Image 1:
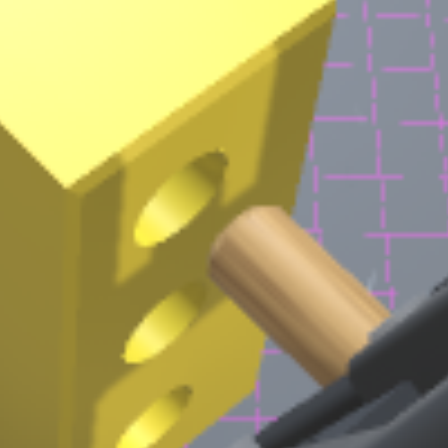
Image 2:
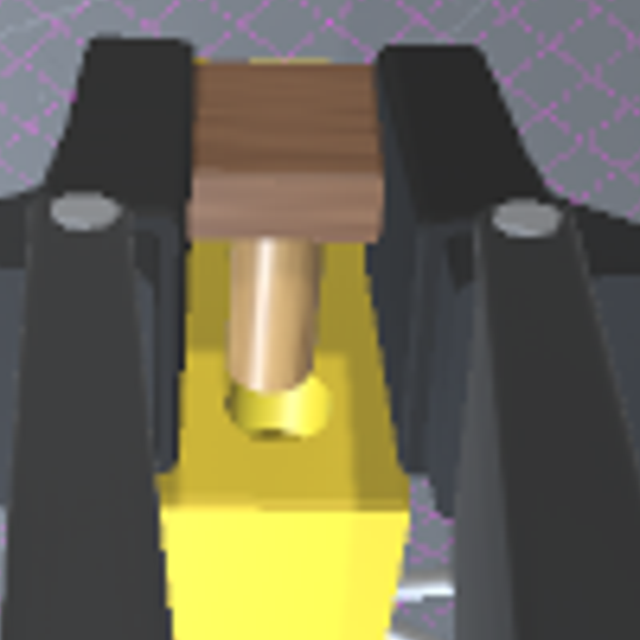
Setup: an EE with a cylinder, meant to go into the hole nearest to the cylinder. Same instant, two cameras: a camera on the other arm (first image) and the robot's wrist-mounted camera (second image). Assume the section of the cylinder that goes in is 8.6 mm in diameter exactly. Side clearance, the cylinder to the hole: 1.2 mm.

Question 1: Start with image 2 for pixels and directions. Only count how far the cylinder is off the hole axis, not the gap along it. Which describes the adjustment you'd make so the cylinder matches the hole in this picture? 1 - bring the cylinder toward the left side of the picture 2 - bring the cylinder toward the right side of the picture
2
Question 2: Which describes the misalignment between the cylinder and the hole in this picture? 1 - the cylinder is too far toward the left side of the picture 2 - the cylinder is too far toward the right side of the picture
1
